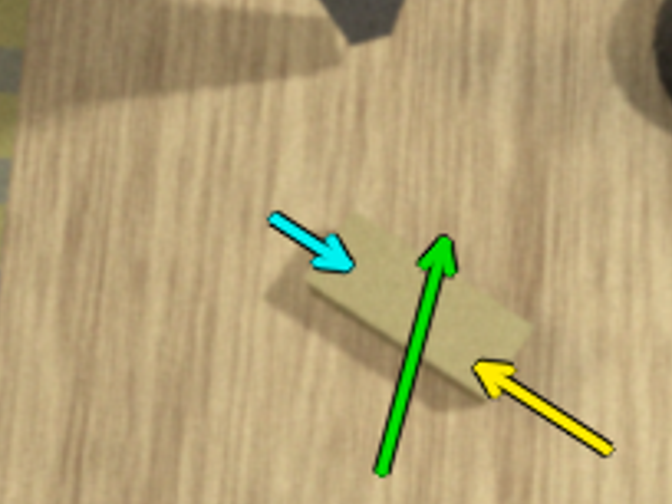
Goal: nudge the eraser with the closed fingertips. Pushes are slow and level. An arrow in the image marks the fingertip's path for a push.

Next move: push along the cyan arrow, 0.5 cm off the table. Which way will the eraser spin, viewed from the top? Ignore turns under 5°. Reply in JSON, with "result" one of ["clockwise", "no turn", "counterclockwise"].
{"result": "no turn"}
